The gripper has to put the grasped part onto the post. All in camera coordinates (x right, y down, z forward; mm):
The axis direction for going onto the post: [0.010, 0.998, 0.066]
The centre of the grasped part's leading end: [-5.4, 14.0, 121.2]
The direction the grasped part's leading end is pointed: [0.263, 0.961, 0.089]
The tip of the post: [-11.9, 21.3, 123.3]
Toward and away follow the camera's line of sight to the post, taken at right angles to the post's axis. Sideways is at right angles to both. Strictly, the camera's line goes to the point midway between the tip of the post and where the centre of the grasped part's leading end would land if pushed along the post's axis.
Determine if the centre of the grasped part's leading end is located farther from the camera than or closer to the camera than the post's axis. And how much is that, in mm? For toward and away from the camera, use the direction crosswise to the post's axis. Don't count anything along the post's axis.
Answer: closer, 2 mm
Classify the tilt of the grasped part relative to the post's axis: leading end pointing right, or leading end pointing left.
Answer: right
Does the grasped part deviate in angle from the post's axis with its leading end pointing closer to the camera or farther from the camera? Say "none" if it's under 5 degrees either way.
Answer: none
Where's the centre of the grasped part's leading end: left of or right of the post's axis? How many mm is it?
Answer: right, 6 mm
